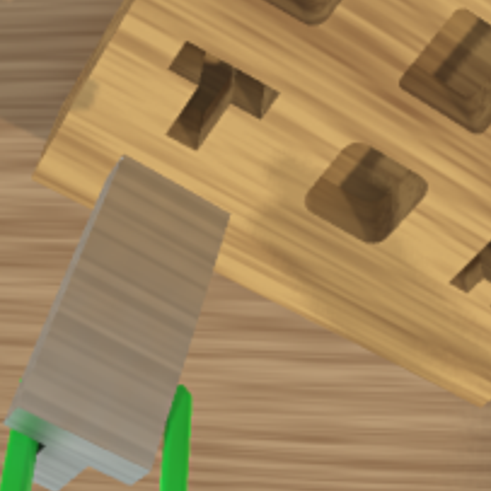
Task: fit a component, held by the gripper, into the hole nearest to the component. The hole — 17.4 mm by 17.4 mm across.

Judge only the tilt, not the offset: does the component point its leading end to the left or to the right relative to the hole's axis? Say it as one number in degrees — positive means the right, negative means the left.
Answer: +6
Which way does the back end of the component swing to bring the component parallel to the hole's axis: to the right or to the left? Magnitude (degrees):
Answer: right, 6 degrees
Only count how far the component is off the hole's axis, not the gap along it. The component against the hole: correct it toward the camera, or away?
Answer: toward the camera
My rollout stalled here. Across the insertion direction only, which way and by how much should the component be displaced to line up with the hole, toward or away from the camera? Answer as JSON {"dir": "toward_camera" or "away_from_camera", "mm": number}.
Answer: {"dir": "toward_camera", "mm": 2.9}
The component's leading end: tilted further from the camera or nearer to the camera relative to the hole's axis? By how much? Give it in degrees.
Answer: nearer, 12 degrees
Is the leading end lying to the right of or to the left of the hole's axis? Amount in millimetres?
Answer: left, 4.6 mm
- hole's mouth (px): (206, 106)
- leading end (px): (151, 215)
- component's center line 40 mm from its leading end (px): (61, 457)
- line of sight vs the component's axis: 50 degrees
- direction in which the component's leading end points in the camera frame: [0.24, -0.77, 0.59]
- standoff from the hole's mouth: 27.8 mm
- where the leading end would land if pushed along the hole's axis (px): (176, 114)
